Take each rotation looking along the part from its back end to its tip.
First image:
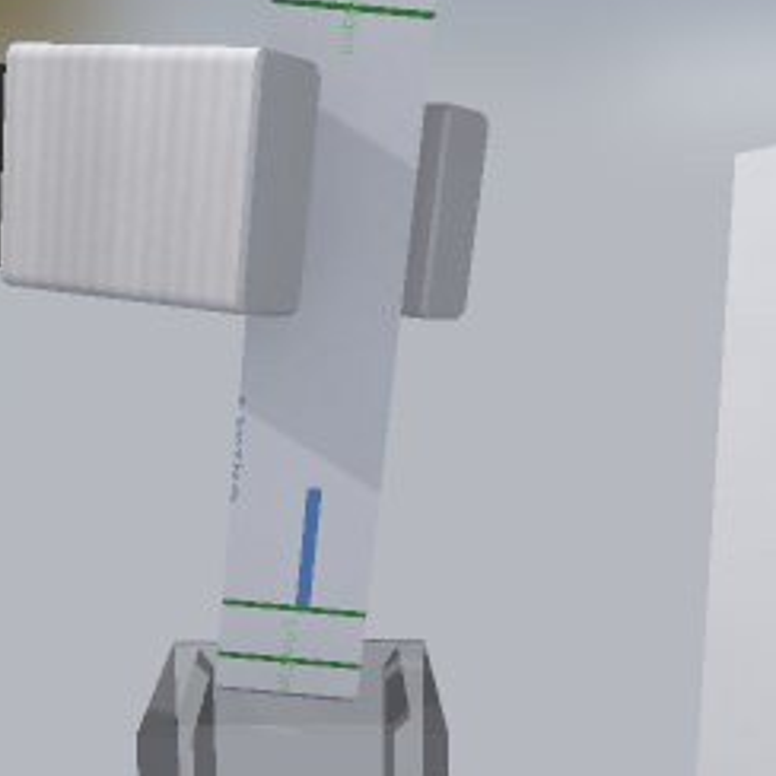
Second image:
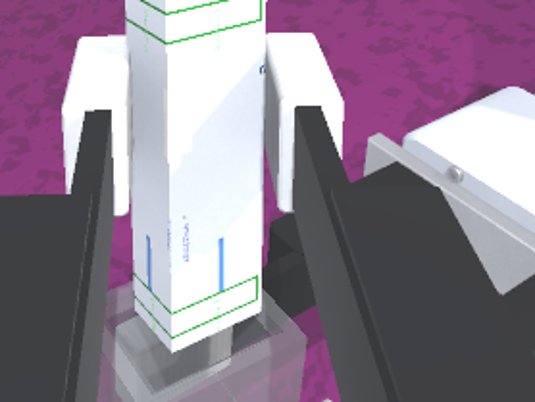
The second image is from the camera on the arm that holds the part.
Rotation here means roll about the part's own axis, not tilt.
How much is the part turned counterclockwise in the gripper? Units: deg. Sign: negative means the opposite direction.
+31.3
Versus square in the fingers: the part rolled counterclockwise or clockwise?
counterclockwise
